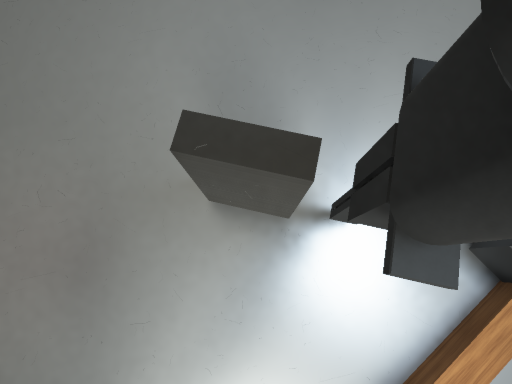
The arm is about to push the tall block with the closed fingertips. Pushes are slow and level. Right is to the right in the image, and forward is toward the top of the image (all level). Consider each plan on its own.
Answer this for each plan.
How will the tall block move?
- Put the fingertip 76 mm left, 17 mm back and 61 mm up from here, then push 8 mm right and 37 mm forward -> It starts to tip over.
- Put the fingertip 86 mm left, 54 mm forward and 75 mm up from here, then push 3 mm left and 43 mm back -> It starts to tip over.
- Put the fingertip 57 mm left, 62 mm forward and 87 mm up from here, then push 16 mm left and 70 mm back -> It starts to tip over.
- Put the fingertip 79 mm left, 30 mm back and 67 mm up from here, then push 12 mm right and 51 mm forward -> It starts to tip over.
